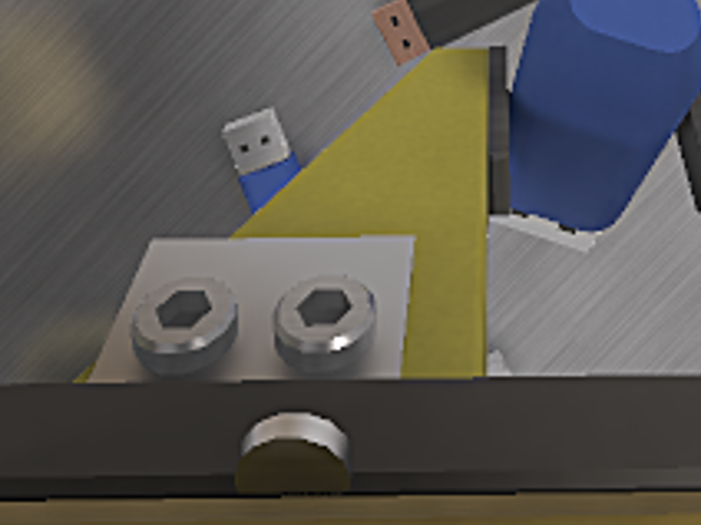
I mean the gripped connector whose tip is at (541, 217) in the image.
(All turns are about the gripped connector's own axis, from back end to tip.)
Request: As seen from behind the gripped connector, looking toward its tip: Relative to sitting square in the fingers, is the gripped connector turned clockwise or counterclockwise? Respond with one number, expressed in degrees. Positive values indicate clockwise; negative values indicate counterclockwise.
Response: 16.9

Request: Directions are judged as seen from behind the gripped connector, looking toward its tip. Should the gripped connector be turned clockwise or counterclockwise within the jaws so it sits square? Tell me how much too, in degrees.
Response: 16.9 degrees counterclockwise
